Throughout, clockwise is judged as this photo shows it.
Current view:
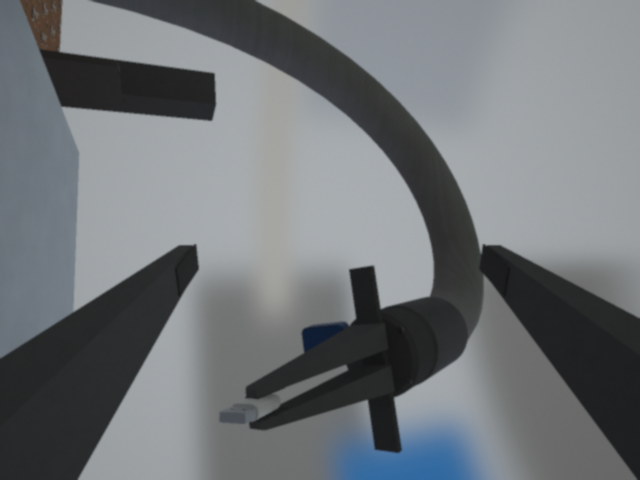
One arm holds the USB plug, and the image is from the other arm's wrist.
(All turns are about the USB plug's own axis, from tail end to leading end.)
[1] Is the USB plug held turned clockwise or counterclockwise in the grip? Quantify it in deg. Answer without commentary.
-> Clockwise, 6°
